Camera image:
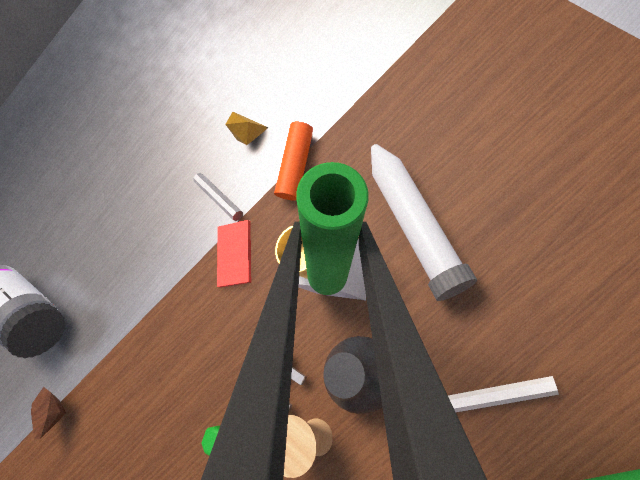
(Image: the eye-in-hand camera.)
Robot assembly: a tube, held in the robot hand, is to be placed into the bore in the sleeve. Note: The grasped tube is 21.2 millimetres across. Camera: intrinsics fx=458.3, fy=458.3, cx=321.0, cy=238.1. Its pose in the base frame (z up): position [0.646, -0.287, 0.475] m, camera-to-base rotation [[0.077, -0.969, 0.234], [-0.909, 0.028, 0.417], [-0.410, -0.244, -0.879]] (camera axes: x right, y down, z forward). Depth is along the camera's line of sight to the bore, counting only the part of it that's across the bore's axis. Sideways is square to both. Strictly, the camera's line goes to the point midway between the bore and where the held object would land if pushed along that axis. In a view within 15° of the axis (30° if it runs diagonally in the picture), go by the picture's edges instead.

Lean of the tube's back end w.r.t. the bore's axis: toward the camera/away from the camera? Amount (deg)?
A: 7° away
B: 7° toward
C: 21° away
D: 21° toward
D
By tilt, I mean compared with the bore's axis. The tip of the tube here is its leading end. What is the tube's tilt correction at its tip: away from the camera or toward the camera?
The tip needs 21° toward the camera.
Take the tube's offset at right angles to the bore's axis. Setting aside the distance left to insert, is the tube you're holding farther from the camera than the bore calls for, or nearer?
Nearer
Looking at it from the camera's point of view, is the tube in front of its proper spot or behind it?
front
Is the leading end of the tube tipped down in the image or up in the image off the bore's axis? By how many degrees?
Down, 12°
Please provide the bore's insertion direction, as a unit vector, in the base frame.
[0.00, 0.00, -1.00]
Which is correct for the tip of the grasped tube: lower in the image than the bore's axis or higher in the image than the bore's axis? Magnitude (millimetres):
Lower, 6.4 mm
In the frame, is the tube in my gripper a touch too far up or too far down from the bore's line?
down
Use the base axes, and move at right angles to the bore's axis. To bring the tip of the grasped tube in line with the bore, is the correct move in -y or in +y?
+y
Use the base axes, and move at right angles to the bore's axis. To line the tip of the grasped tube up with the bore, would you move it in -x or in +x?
+x
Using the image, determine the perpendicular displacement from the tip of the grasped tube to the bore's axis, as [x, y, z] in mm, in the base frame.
[17.7, 25.4, 0.0]
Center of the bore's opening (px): (296,248)
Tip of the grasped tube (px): (327,275)
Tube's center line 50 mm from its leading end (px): (329,250)
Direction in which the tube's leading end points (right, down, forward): [0.00, 0.28, 0.96]
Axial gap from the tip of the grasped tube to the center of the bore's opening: 10.2 mm
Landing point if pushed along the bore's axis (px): (334,278)
